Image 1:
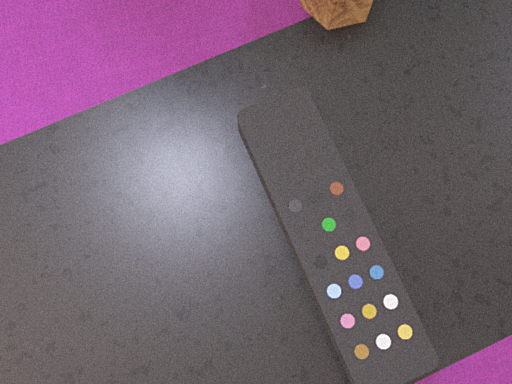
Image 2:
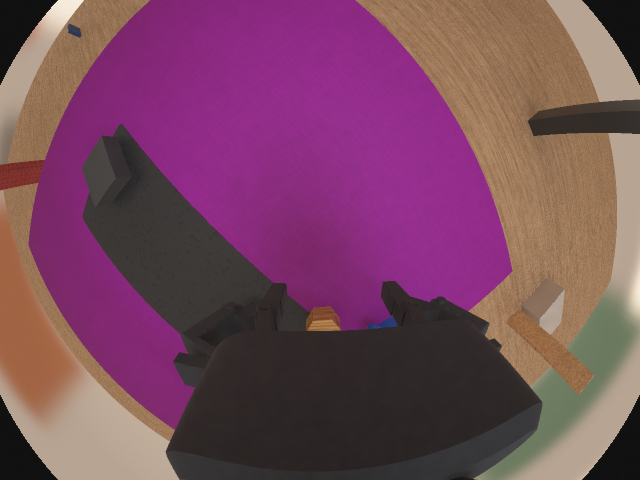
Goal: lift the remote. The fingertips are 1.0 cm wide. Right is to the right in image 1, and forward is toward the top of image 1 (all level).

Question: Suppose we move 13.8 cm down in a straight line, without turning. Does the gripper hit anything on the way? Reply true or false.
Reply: false
